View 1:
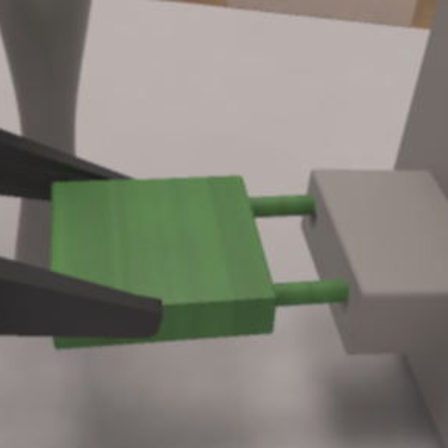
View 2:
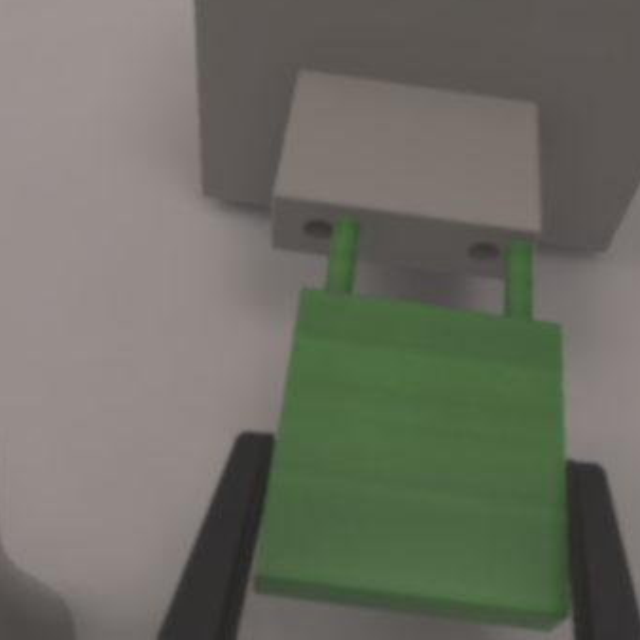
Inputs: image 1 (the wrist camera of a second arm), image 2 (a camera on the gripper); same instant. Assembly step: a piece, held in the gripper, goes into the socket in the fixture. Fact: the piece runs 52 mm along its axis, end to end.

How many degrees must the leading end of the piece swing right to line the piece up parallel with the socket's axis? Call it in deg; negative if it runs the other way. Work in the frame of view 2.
0
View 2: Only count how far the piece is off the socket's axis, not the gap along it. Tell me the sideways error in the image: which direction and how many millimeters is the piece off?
Right, 4.8 mm
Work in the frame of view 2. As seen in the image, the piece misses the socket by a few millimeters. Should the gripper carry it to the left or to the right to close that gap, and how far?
To the left, 4.8 mm
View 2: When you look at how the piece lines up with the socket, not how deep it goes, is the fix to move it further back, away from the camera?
Yes
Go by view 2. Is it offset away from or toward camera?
Toward
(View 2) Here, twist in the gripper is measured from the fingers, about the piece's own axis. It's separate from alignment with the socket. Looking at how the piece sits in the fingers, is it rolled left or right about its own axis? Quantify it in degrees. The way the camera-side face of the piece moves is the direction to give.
right, 7°
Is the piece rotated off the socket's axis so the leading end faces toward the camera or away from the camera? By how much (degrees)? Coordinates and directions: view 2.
toward, 4°
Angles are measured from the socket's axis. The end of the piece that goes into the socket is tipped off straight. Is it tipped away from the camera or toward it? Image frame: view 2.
toward
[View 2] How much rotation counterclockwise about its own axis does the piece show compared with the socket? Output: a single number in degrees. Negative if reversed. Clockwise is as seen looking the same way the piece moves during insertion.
-1
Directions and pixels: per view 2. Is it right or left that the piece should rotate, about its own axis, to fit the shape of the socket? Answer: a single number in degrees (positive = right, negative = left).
-1
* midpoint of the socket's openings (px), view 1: [327, 256]
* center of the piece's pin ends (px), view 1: [329, 245]
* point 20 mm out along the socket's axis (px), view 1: [229, 256]
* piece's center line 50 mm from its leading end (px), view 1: [63, 259]
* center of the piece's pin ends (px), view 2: [433, 233]
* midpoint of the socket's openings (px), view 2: [402, 241]
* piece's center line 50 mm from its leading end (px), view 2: [408, 589]
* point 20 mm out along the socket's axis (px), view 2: [392, 355]
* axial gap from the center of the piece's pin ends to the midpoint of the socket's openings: 1.8 mm
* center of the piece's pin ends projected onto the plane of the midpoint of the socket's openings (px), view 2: [433, 223]
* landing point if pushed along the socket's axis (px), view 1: [338, 245]
